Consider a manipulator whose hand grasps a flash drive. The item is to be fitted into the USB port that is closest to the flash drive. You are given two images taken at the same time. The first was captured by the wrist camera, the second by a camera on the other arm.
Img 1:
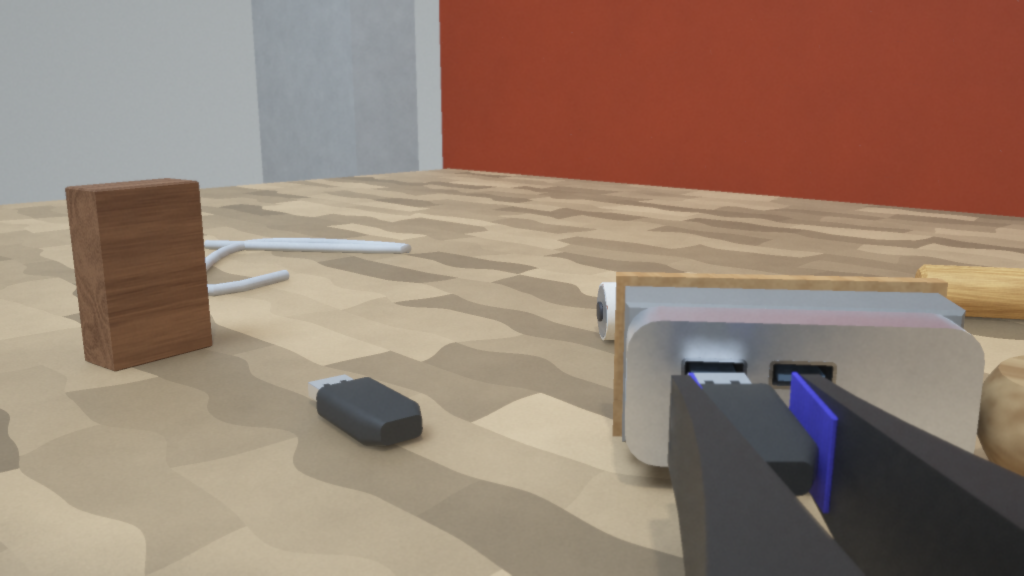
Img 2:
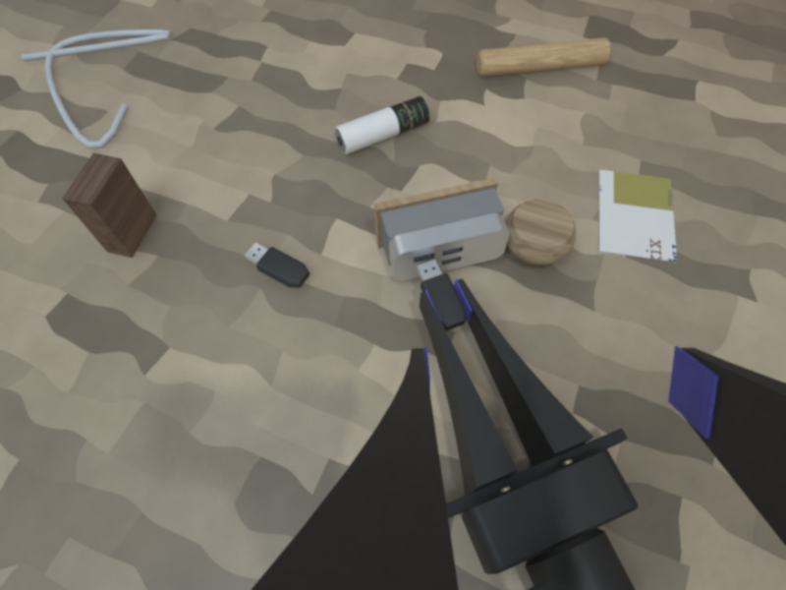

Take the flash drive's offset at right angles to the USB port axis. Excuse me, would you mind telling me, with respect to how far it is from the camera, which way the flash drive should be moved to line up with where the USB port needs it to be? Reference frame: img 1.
Nearer the camera
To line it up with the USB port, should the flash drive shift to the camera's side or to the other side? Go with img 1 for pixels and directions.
the camera's side
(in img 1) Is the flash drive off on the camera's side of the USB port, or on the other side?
the other side
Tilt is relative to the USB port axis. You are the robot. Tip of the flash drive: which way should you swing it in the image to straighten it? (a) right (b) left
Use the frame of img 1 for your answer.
a
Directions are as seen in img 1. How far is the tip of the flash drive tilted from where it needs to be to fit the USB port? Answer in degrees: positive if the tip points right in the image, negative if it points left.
-6°
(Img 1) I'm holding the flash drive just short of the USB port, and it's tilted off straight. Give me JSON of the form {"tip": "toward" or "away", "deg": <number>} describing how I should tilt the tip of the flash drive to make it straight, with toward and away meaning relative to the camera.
{"tip": "away", "deg": 4}
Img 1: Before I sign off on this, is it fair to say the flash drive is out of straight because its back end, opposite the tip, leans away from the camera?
Yes
